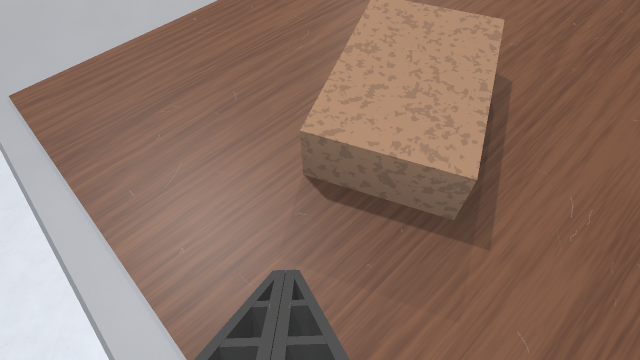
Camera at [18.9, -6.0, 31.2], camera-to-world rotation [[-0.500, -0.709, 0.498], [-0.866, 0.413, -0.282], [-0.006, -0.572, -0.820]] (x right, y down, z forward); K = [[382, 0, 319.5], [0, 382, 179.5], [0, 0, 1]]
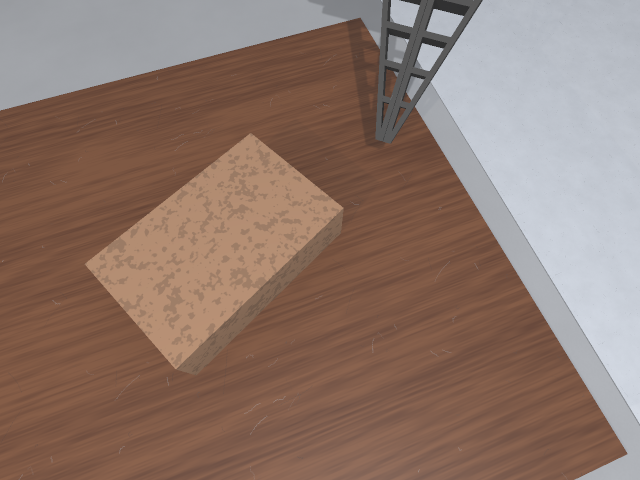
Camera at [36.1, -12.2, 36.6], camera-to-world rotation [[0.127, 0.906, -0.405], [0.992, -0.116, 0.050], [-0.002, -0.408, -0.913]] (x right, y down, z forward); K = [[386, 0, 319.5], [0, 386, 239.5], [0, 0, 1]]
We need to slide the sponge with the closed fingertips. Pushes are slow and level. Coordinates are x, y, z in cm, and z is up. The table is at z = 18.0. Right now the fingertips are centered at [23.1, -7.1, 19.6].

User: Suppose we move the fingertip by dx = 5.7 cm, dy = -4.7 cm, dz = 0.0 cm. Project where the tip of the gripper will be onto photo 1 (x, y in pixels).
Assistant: [325, 114]

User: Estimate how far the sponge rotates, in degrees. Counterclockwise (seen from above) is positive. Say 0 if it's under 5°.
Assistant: -14

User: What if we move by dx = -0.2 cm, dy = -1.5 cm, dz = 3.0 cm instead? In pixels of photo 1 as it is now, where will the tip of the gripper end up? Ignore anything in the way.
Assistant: [333, 216]

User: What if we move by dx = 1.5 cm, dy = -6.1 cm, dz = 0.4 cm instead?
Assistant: [412, 164]
